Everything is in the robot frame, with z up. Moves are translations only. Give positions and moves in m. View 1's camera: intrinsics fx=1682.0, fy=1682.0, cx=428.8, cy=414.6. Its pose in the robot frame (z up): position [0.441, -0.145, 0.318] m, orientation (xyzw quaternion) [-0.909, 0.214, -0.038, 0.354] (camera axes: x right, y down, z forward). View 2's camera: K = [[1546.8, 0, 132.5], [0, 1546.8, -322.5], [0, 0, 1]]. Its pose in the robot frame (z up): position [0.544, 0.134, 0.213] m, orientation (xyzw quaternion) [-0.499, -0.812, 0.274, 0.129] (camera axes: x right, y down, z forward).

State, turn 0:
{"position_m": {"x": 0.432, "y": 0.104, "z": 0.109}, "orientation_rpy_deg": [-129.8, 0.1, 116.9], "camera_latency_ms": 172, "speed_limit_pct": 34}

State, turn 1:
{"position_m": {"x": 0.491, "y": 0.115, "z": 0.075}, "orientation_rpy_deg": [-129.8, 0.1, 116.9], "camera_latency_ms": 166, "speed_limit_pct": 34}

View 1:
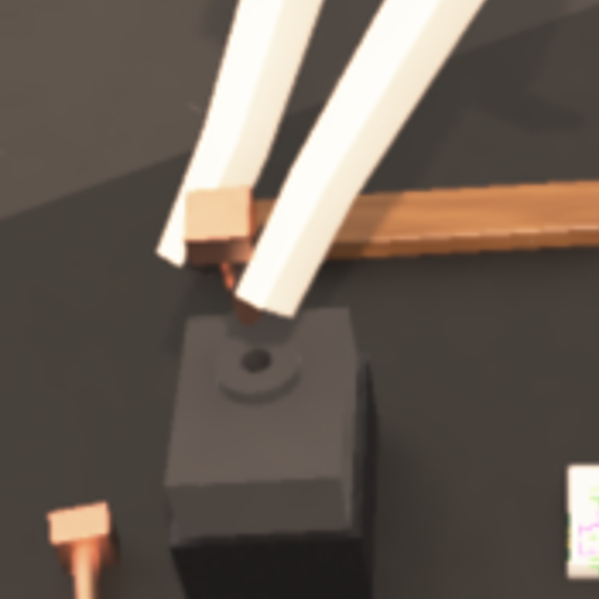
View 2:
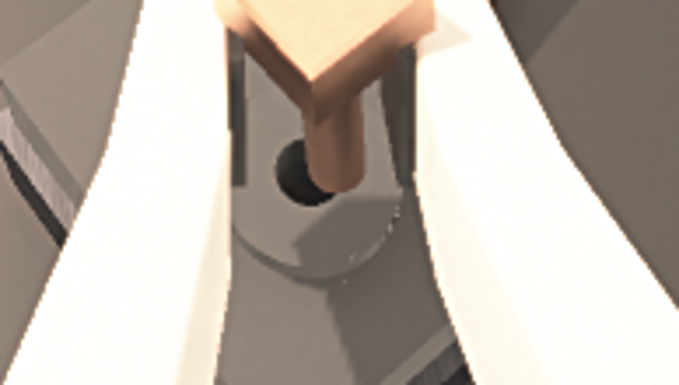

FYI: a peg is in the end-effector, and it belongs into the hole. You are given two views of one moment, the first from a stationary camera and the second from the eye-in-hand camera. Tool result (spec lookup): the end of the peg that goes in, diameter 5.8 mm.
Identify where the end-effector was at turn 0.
{"x": 0.432, "y": 0.104, "z": 0.109}
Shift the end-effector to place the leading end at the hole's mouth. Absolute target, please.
{"x": 0.489, "y": 0.112, "z": 0.064}
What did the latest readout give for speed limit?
34%
